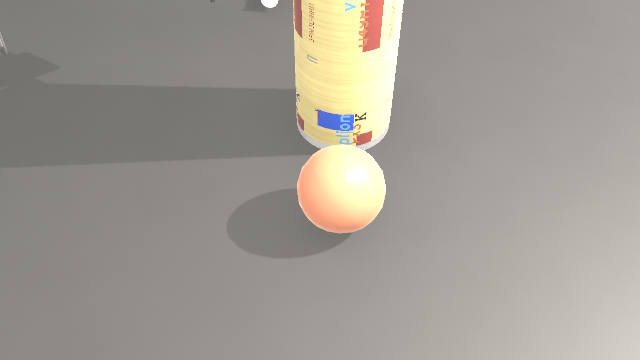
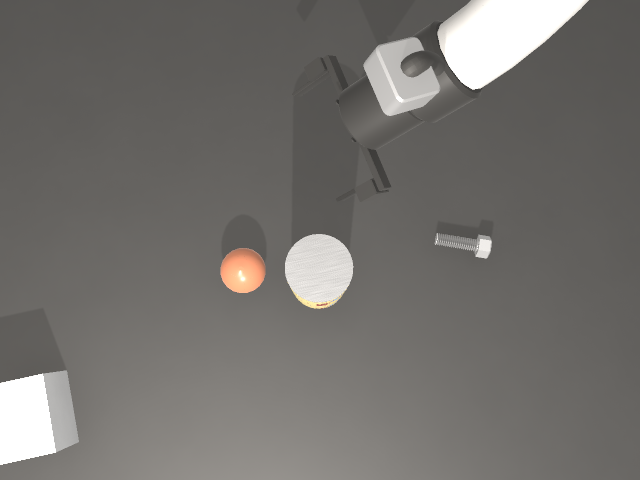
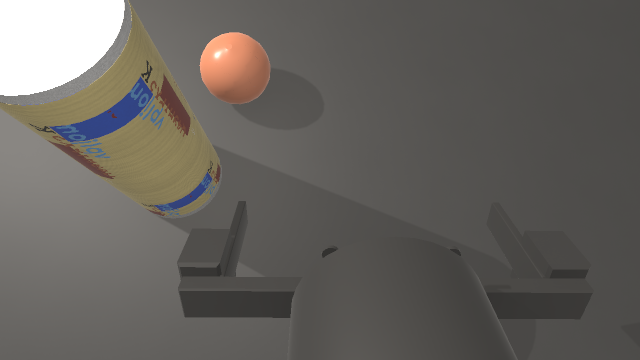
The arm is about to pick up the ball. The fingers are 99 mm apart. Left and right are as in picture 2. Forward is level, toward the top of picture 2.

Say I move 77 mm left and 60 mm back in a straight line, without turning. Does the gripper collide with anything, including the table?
Yes
